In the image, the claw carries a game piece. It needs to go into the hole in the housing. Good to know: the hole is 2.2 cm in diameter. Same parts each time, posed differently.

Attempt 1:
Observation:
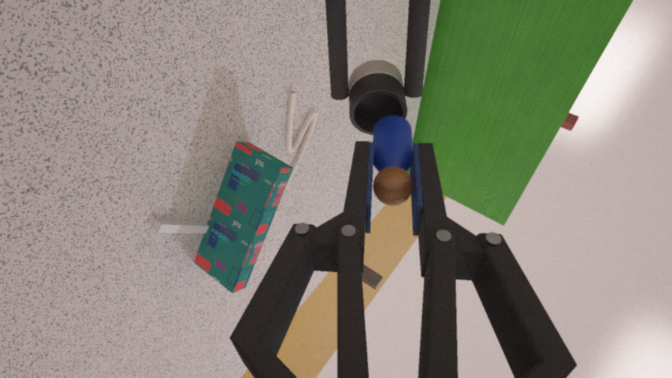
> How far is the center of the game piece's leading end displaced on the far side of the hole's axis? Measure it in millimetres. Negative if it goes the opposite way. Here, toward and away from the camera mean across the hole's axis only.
7

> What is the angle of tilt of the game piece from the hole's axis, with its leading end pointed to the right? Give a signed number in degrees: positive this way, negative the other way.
4

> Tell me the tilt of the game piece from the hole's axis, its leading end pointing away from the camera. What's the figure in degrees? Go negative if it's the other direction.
6

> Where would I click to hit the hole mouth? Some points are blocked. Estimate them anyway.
[378, 114]

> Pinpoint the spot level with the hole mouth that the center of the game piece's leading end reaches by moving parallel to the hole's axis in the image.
[391, 125]

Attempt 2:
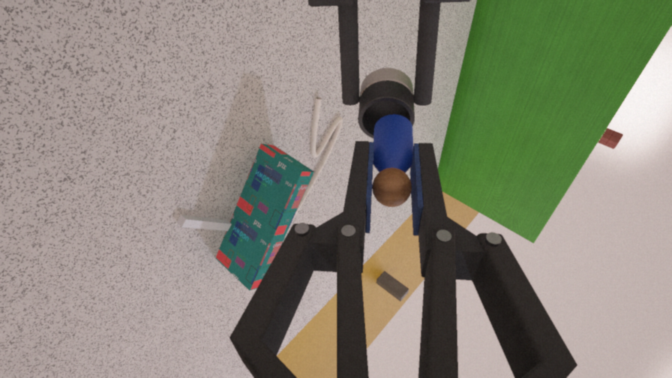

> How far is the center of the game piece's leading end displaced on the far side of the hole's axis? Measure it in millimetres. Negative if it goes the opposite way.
1

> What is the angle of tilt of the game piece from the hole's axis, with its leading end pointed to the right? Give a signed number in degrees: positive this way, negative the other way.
1

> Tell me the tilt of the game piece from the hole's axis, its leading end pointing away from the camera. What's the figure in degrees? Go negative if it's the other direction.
1

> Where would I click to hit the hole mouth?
[386, 120]

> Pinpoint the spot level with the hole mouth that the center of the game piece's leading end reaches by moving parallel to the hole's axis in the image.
[393, 122]

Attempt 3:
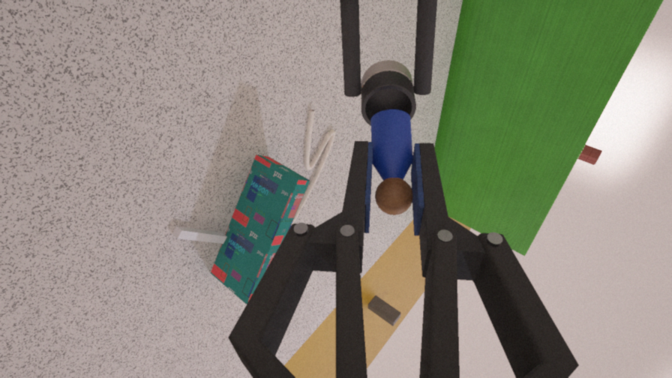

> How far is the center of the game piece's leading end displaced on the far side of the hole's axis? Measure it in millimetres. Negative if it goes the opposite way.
-5

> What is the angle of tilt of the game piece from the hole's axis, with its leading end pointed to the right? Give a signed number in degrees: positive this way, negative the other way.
2

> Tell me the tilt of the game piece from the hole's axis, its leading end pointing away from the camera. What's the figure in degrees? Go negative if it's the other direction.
-25

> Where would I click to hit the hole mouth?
[388, 109]

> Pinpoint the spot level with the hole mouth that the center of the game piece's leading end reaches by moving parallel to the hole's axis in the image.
[388, 99]

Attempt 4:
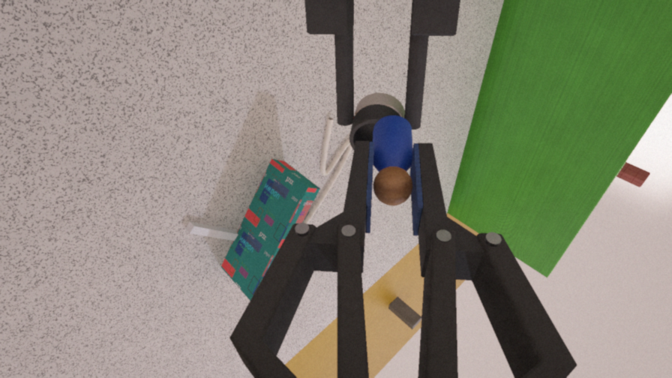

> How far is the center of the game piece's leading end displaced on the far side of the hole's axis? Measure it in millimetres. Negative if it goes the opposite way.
-12

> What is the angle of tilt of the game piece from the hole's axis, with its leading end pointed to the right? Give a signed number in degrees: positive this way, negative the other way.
-5

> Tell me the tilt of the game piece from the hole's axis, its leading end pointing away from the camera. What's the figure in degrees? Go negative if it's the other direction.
1

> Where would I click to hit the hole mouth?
[375, 141]

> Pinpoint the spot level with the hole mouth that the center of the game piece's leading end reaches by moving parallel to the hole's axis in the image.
[393, 123]

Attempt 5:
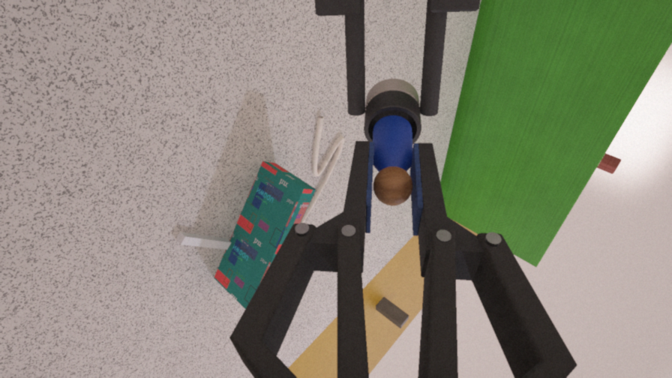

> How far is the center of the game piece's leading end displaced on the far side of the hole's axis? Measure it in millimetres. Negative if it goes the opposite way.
0

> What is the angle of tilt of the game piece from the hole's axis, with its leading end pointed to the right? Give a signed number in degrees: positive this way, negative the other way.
0

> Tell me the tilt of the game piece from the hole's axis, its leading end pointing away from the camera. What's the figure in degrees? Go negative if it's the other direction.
0

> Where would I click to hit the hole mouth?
[392, 130]

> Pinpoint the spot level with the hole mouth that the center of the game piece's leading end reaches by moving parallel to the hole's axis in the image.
[392, 130]
